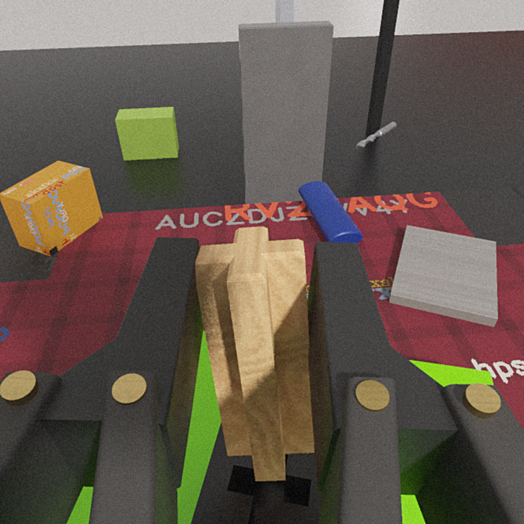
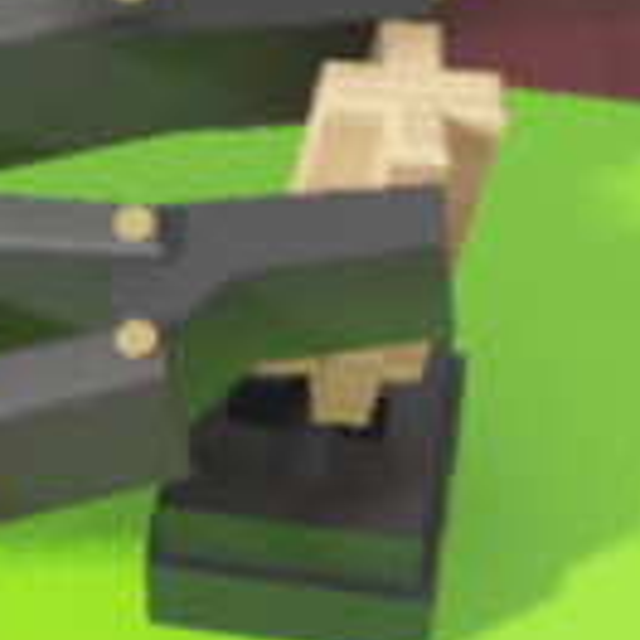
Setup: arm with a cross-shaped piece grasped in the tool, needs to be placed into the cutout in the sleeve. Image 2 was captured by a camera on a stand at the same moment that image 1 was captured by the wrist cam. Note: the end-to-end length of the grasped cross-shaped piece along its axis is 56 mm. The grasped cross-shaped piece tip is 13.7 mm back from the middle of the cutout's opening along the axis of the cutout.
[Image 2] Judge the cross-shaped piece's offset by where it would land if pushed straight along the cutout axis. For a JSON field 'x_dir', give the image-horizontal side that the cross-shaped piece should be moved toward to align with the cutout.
left

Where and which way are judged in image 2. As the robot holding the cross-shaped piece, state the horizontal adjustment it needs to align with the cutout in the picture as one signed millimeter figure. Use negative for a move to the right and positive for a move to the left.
+3 mm

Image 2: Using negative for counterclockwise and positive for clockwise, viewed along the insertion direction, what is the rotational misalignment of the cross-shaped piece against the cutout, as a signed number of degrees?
-10°

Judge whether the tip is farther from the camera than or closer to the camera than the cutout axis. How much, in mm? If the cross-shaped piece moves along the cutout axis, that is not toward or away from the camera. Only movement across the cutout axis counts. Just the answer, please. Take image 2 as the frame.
0 mm

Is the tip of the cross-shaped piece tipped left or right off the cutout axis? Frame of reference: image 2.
Left

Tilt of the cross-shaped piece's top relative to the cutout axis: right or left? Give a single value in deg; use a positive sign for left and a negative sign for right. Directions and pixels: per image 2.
-10

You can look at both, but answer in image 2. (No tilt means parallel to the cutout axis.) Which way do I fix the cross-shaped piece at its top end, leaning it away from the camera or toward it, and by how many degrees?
Toward the camera, 5°

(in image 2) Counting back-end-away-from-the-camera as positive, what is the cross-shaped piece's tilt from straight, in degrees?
5 degrees

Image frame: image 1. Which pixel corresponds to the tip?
(271, 445)

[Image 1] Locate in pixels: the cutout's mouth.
(269, 485)

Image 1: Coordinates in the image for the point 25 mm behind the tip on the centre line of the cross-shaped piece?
(262, 369)

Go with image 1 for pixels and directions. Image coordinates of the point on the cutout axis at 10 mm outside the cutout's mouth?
(269, 466)

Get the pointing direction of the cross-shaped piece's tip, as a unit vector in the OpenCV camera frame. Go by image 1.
[0.09, 0.87, 0.48]

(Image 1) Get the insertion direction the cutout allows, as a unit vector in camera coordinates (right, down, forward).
[0.01, 0.78, 0.63]

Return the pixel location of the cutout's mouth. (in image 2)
(307, 409)

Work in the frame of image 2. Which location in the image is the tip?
(334, 358)

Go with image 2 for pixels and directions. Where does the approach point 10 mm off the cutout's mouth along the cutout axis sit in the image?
(307, 371)

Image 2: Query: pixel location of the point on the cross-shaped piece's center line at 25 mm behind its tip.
(369, 243)

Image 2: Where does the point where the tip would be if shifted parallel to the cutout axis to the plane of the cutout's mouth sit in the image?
(333, 411)

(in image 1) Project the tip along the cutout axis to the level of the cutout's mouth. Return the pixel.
(271, 472)

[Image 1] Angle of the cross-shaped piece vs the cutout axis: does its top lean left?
Yes

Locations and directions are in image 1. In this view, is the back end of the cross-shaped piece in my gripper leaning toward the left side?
Yes
